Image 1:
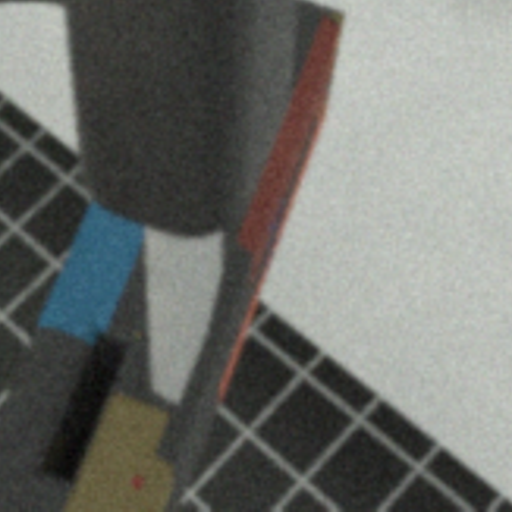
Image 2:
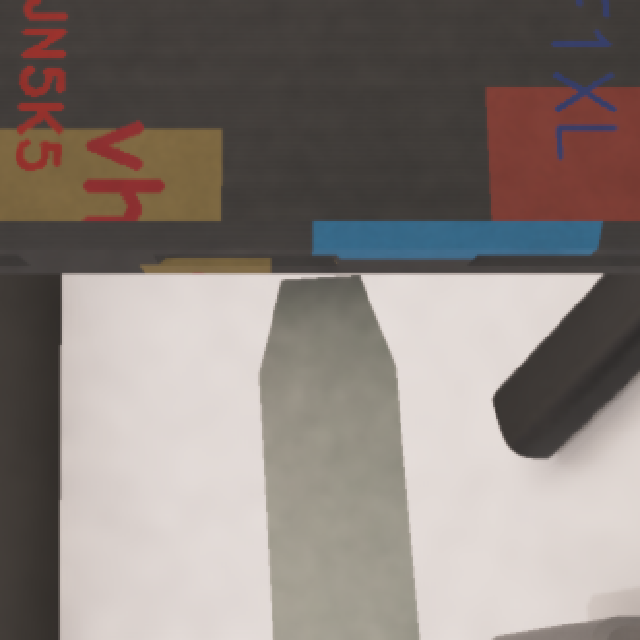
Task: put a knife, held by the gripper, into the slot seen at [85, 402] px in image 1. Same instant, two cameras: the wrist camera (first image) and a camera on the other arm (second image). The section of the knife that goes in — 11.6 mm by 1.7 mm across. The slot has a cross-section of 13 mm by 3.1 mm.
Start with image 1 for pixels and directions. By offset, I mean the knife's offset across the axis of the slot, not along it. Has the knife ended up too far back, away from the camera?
Yes
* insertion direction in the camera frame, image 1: [-0.04, 0.58, 0.82]
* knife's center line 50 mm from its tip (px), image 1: [185, 83]
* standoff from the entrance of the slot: 0 mm
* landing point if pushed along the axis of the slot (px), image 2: [320, 274]
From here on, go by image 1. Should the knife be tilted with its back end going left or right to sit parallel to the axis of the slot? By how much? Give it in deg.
right, 1°
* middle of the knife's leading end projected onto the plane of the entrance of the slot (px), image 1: [187, 367]
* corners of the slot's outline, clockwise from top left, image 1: [97, 327], [130, 339], [72, 481], [38, 468]
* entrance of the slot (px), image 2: [248, 260]
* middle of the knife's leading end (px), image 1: [187, 365]
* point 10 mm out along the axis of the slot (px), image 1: [82, 367]
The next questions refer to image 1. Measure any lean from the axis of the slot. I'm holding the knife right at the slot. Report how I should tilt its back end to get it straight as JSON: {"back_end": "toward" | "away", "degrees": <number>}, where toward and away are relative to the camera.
{"back_end": "toward", "degrees": 4}
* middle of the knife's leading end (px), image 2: [320, 278]
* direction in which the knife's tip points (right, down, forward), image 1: [-0.02, 0.63, 0.77]
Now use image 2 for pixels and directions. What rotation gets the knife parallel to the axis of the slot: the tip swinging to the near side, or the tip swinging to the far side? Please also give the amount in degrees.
near side, 3°
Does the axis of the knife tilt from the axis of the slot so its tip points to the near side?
no
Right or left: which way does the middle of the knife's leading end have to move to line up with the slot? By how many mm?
left, 6 mm
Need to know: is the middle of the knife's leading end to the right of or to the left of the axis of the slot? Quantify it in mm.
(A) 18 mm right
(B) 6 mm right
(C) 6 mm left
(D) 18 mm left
B
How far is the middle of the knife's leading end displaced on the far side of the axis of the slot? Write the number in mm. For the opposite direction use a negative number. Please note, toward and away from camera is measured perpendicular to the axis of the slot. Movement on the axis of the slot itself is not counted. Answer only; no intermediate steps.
7
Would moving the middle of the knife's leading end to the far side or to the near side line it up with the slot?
near side
